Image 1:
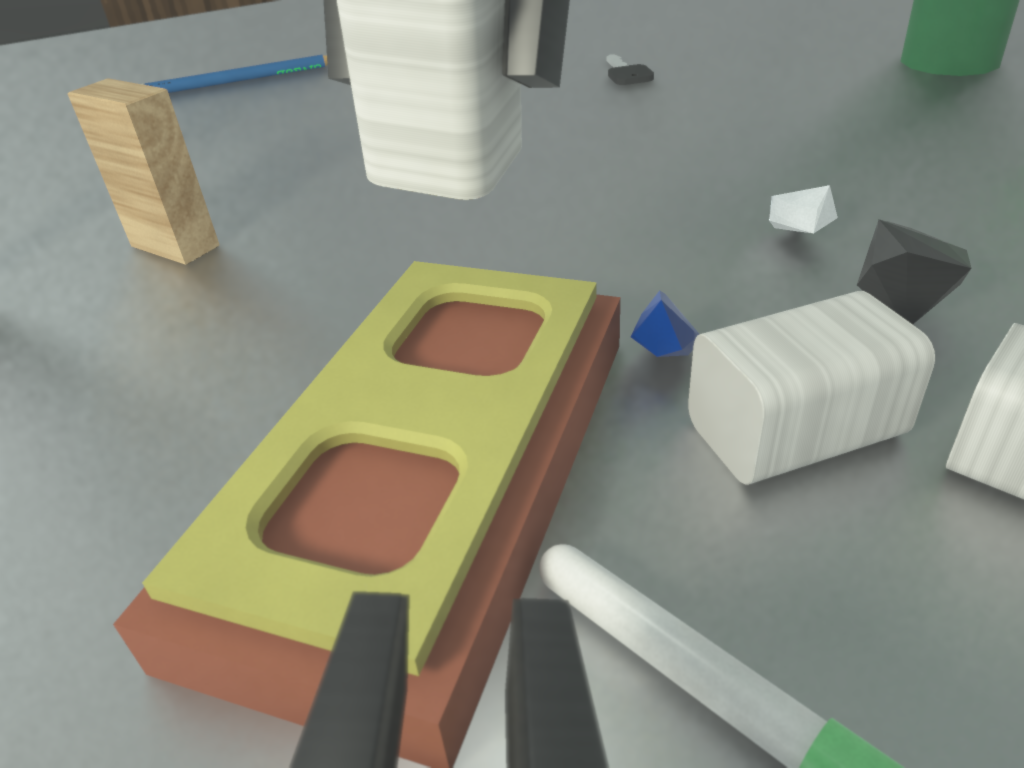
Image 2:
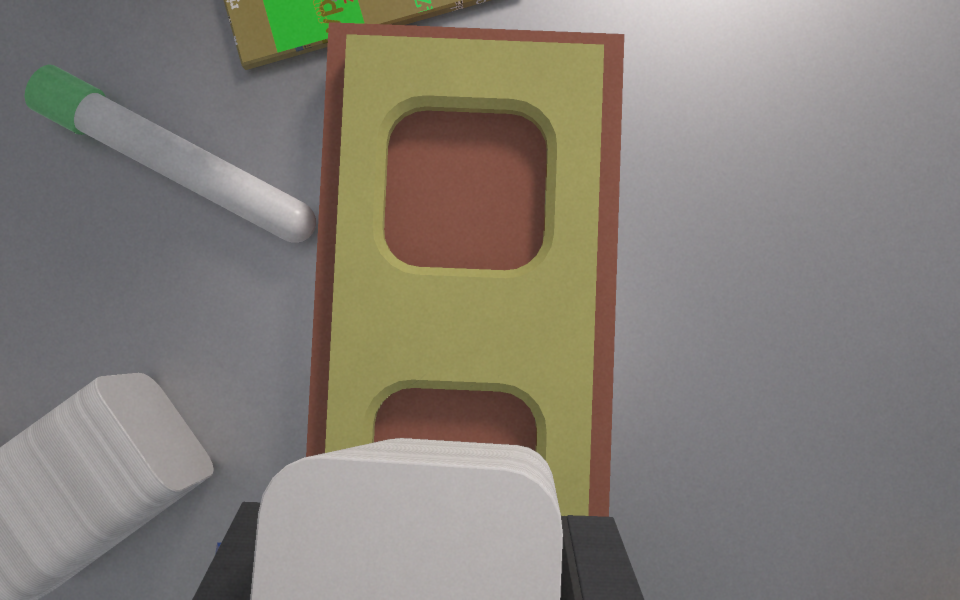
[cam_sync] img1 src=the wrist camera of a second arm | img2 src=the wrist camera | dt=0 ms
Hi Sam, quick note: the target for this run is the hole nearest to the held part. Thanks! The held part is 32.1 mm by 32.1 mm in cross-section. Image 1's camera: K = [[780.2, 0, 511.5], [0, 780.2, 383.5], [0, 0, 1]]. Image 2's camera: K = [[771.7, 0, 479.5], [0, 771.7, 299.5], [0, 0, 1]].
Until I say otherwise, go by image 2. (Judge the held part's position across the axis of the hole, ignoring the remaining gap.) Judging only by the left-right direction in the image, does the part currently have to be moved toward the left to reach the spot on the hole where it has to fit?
Yes

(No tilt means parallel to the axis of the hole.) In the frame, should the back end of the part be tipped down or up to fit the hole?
down

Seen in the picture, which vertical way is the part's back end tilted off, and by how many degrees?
Up, 4.9°

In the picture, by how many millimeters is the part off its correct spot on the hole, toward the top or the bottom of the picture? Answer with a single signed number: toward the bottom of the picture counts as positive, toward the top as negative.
+2.7 mm

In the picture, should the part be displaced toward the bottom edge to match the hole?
No

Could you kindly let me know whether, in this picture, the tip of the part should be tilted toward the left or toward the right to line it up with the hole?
The tip should be tilted toward the left.

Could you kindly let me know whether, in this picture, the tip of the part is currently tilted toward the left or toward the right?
The tip is tilted toward the right.

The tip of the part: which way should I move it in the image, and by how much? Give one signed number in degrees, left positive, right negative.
4.2°
